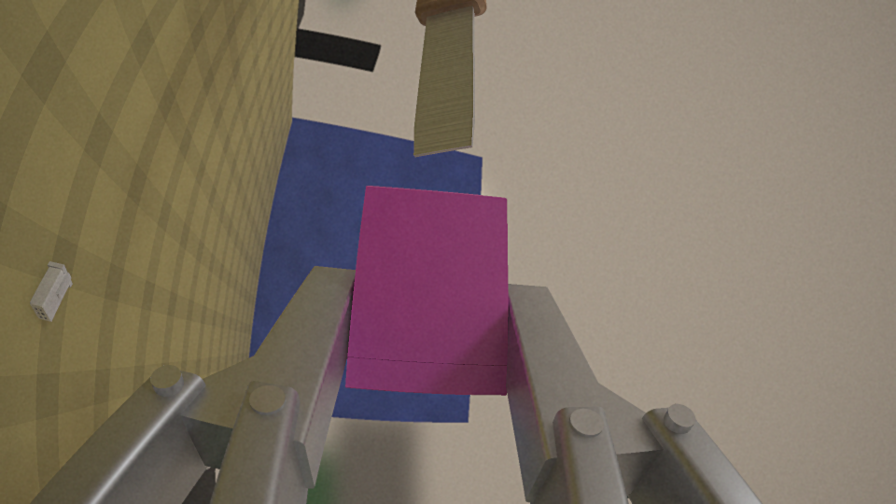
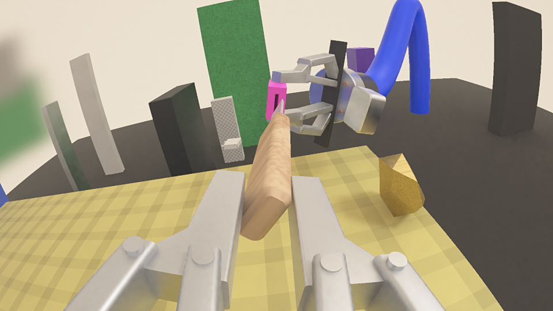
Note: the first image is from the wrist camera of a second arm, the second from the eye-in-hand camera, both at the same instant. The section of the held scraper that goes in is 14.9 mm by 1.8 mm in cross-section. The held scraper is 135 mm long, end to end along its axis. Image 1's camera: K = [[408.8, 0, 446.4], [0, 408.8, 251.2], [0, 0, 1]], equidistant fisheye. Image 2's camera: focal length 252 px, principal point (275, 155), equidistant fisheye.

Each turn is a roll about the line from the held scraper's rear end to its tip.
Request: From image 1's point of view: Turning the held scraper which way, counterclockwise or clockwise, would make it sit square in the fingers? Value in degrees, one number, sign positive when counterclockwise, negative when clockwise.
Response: -26
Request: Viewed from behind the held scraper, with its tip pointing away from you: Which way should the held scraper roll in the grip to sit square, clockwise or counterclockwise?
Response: Counterclockwise
